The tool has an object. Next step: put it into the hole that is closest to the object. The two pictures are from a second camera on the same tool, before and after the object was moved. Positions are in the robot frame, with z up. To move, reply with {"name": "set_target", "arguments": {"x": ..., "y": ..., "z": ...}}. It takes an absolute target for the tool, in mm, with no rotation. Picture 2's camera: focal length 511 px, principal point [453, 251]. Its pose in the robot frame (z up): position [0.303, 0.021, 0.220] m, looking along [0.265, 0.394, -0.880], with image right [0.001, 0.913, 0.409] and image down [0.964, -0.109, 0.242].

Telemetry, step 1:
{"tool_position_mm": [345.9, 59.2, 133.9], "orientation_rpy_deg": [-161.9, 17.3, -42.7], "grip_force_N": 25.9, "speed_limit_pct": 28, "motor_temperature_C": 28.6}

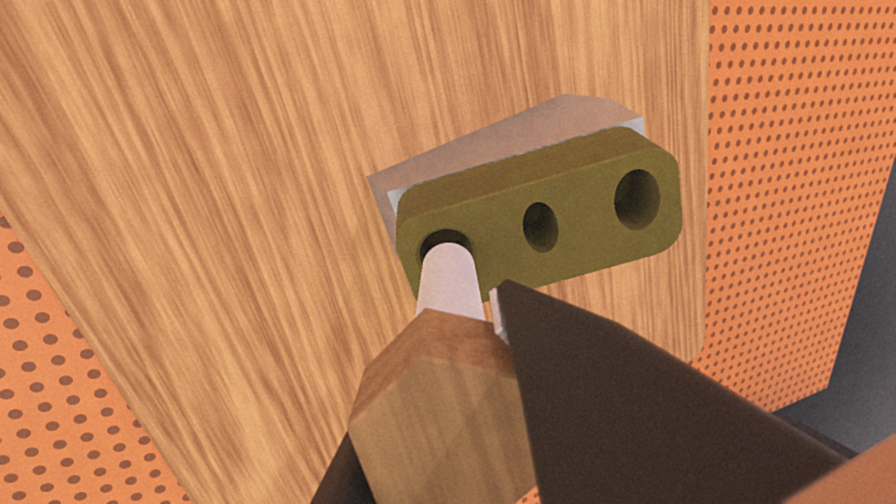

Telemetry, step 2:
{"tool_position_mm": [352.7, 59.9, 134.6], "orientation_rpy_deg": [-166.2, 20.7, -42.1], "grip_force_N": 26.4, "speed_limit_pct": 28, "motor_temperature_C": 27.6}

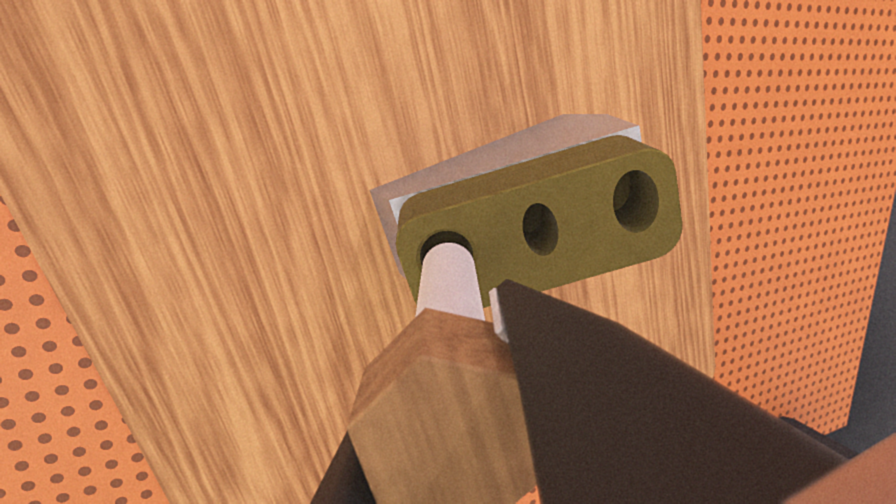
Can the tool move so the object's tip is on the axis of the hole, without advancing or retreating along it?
{"name": "set_target", "arguments": {"x": 352.8, "y": 59.8, "z": 134.5}}
